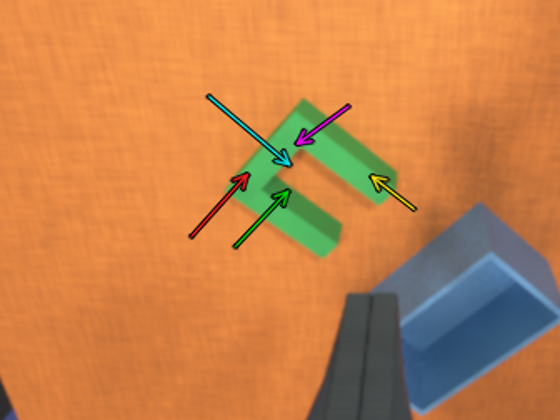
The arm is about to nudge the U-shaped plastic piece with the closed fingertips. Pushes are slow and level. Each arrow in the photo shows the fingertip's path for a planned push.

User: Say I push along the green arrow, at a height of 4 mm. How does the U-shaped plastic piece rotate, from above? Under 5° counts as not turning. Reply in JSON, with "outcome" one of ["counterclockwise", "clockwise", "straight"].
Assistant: {"outcome": "straight"}
